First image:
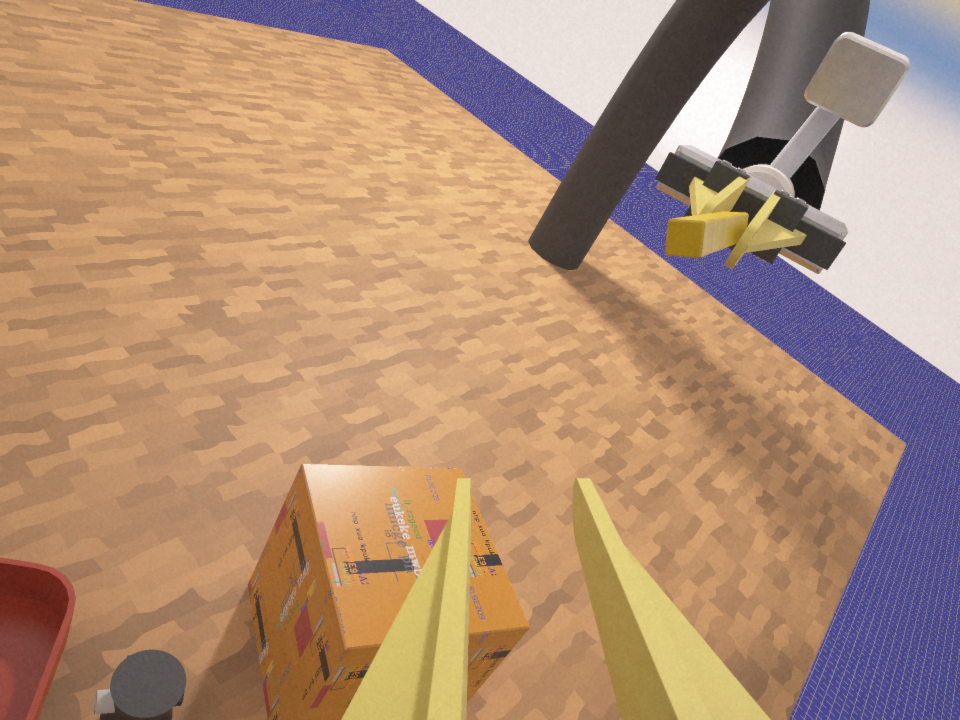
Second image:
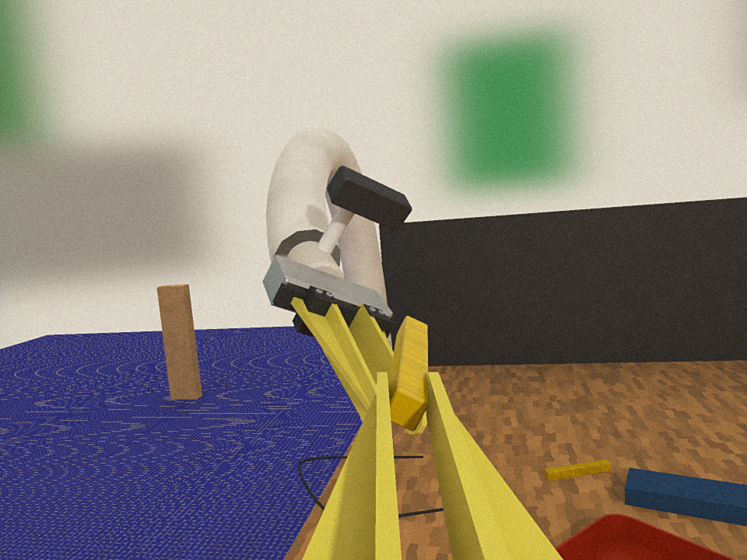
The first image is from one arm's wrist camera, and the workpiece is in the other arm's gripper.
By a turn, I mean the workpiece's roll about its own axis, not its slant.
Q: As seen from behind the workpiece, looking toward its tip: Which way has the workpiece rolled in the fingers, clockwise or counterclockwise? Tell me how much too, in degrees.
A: clockwise, 25°
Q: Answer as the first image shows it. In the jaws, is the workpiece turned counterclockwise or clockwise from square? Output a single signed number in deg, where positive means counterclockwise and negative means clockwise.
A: 25
